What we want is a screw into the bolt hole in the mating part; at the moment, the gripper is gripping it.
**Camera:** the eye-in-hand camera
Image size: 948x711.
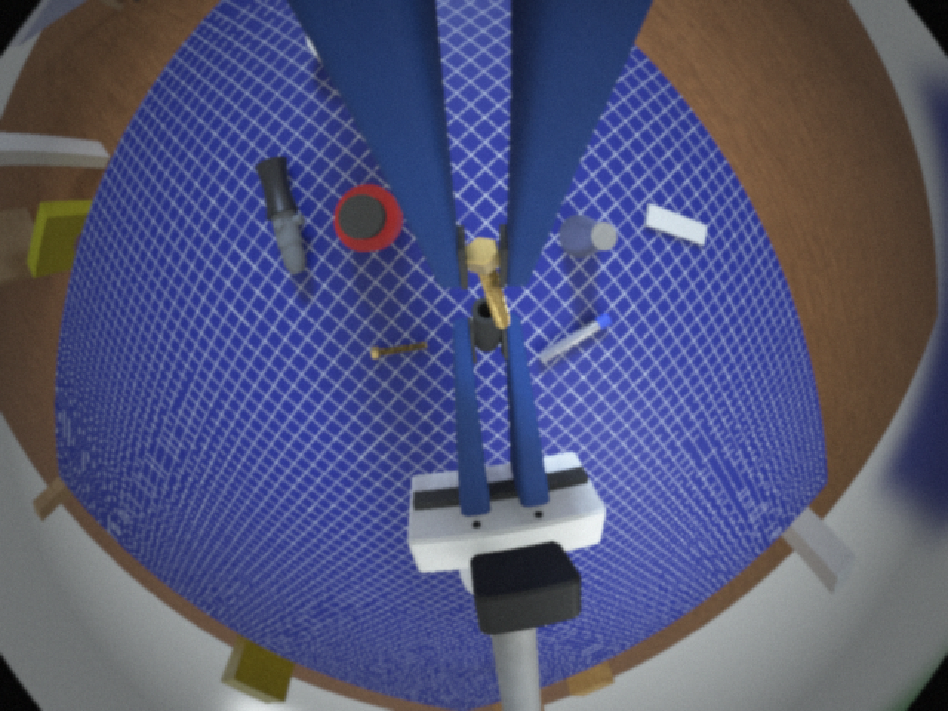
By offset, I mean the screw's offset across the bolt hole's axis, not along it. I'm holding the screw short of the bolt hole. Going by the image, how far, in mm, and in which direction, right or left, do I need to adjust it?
6 mm, left

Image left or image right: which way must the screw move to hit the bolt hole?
Image left

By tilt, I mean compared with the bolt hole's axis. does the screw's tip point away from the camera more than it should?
no

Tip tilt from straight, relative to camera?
2° toward the camera.

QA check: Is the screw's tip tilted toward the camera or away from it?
The tip is tilted 2° toward the camera.

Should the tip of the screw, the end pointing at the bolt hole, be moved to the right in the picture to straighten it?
No

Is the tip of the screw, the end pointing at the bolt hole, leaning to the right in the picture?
Yes

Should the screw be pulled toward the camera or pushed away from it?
pushed
